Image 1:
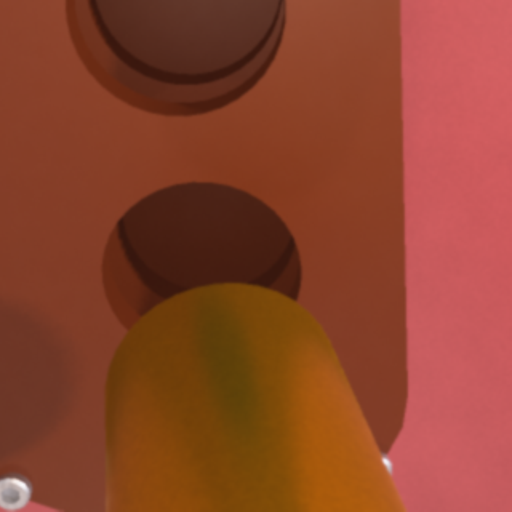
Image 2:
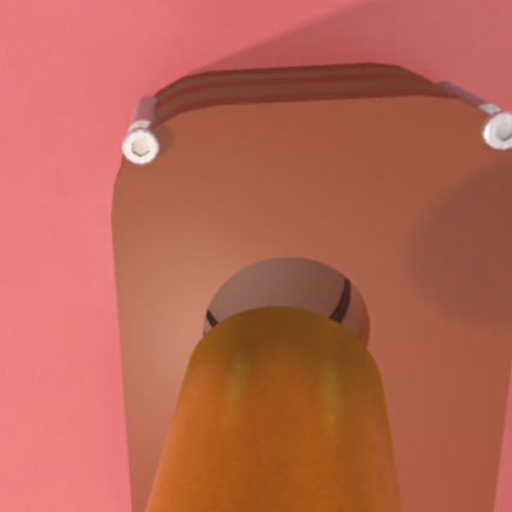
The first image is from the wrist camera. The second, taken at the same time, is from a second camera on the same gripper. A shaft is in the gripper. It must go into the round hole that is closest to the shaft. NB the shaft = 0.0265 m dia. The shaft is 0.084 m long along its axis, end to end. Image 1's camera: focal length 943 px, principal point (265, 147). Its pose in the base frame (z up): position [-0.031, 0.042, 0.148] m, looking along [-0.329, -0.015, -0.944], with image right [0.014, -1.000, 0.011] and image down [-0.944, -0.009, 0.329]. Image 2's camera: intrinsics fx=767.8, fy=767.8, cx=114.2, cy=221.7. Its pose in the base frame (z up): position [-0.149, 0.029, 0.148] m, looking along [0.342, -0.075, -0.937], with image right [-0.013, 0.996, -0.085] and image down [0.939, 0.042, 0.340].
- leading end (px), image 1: (223, 389)
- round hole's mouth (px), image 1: (201, 274)
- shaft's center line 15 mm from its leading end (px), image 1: (241, 472)
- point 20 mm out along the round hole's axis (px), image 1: (192, 354)
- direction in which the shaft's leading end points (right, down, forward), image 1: [-0.16, -0.31, 0.94]
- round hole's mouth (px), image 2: (285, 332)
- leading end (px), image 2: (281, 393)
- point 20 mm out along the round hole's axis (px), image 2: (303, 400)
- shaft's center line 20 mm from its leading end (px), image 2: (274, 492)
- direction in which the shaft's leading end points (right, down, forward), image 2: [0.23, -0.35, 0.91]
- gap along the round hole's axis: 23.0 mm
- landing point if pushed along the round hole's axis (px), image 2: (264, 316)
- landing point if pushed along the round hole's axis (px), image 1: (228, 293)
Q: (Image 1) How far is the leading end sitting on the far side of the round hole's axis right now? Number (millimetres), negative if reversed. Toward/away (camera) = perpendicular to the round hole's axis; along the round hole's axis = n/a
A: 2.4
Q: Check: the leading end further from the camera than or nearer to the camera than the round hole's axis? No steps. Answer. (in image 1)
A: further
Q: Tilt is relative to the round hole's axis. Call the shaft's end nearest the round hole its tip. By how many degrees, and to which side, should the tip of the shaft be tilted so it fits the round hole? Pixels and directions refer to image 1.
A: 8.6° to the right
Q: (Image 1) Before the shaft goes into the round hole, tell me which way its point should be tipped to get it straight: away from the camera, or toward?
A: Toward
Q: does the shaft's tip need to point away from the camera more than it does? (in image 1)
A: no
